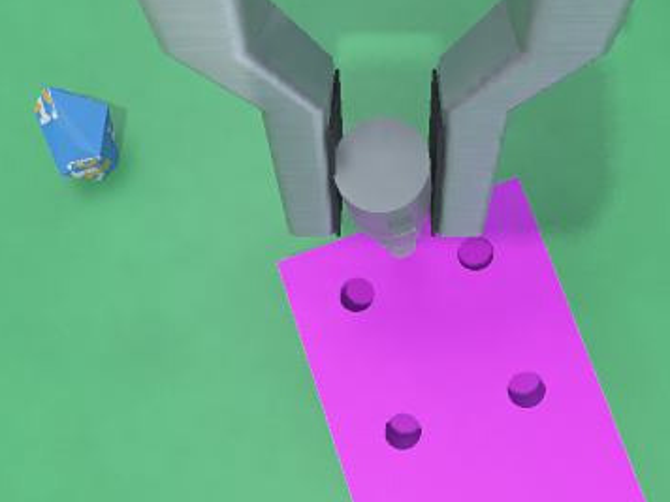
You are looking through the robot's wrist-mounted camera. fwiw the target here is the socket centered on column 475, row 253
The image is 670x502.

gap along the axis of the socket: 5.9 mm
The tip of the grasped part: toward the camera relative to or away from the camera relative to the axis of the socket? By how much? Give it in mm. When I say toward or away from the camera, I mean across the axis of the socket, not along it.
away, 1.3 mm
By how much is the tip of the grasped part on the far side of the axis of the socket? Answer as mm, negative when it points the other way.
+1.3
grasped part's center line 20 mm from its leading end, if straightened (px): (395, 206)
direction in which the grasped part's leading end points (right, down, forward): [0.10, 0.04, 0.99]
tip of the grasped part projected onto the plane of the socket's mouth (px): (402, 251)
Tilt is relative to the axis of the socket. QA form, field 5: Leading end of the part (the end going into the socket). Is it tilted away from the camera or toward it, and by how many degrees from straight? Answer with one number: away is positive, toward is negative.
6°
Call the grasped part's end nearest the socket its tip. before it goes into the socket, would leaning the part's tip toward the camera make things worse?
no
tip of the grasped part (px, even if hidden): (400, 242)
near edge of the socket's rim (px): (476, 270)
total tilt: 6°
